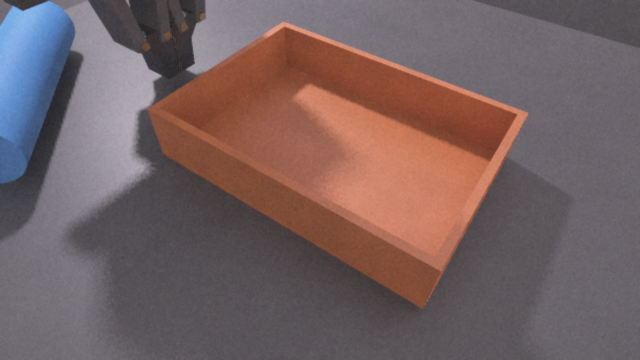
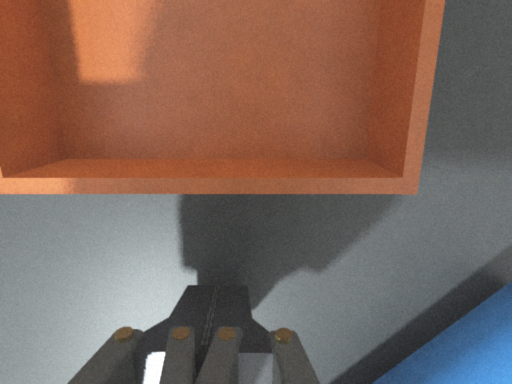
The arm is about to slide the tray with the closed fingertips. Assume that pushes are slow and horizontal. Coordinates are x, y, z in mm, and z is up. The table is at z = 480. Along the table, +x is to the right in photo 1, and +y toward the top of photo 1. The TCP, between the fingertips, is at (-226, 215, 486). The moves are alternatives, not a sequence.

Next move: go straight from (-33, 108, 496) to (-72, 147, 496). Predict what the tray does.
It slides, and turns counterclockwise by about 10° (seen from above).

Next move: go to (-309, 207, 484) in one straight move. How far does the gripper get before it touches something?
About 40 mm

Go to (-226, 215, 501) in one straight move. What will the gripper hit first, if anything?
Nothing

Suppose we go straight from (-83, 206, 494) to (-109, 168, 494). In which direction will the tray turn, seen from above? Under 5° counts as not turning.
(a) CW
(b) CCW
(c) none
c

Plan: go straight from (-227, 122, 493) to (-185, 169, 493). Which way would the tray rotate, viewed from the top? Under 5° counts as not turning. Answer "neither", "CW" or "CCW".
CW

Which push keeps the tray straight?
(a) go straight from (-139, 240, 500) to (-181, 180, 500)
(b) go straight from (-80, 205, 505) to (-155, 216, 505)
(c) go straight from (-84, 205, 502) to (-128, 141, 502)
(c)
